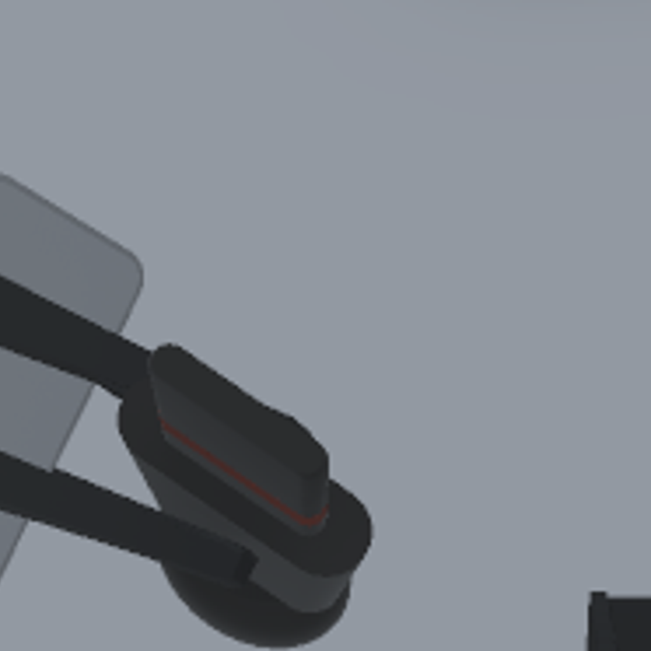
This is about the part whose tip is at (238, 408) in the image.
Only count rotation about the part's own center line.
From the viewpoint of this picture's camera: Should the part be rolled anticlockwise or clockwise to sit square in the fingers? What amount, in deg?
10° anticlockwise

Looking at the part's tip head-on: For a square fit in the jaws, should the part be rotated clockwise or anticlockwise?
anticlockwise

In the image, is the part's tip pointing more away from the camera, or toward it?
toward
